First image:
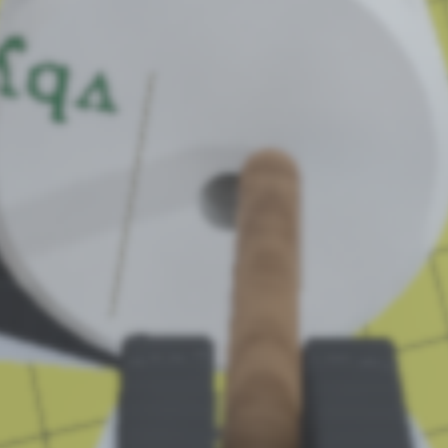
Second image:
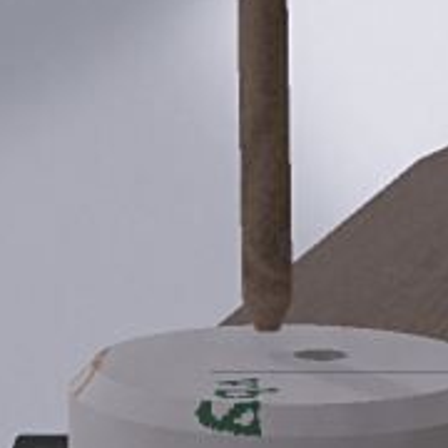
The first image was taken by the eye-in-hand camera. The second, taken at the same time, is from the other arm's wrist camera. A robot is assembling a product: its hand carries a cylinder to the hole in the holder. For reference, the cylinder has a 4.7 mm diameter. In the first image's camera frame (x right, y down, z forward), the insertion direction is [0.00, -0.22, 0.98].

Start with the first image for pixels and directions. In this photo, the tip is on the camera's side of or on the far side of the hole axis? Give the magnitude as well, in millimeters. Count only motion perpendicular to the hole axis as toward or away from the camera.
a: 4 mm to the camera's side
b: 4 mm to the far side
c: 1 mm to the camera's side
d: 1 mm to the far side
a
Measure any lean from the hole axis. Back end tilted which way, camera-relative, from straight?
Toward the camera.
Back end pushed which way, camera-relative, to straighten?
Away from the camera.
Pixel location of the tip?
(271, 161)
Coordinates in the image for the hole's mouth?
(229, 201)
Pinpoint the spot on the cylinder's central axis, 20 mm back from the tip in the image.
(266, 284)
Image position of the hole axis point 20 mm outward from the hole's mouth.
(235, 334)
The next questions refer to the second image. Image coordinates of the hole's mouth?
(320, 354)
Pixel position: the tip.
(267, 329)
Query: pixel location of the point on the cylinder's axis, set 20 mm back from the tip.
(264, 111)
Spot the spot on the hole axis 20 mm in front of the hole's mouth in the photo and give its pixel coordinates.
(319, 131)
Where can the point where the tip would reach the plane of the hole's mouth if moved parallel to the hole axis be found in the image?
(267, 349)
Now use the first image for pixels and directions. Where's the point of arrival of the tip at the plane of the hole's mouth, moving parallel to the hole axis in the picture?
(270, 151)
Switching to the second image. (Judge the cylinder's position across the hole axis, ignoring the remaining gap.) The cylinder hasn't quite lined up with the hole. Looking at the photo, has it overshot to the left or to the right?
It has overshot to the left.
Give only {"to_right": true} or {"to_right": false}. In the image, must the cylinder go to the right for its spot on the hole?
{"to_right": true}
